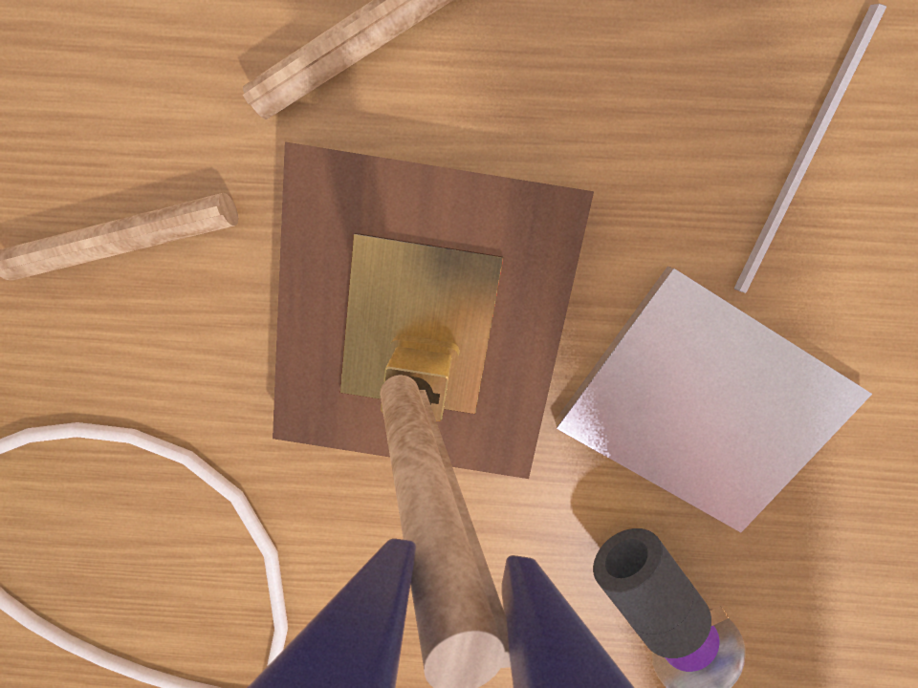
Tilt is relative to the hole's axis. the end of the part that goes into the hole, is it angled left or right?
left
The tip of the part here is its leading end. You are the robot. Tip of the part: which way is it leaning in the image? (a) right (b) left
b
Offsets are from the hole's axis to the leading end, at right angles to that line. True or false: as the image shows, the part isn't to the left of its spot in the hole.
False
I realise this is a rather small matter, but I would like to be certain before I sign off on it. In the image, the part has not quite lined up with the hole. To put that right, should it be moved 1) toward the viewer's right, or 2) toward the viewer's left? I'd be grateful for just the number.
1
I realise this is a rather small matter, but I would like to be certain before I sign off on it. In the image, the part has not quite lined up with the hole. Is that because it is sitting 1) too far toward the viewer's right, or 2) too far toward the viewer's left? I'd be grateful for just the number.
2
